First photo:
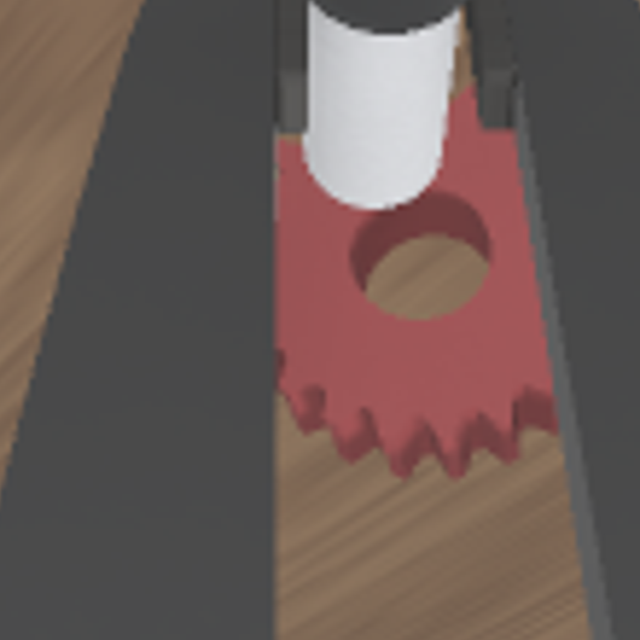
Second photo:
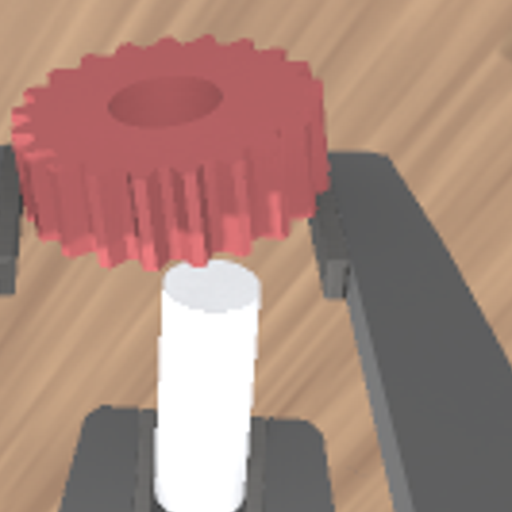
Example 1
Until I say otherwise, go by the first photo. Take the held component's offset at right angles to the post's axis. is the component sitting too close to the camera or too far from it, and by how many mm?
too close to the camera, 2 mm
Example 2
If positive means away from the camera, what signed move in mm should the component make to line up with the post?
+2 mm
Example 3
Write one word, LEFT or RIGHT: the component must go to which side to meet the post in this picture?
LEFT
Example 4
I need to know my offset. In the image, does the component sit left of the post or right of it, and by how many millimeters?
Right of it, 4 mm
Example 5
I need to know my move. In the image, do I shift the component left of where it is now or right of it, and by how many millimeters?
Left of it, 4 mm
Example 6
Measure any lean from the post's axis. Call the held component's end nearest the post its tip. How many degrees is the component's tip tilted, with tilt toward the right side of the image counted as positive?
-8°
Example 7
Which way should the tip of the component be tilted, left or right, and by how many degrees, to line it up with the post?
Right, 8 degrees
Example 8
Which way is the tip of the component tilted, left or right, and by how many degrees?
Left, 8 degrees
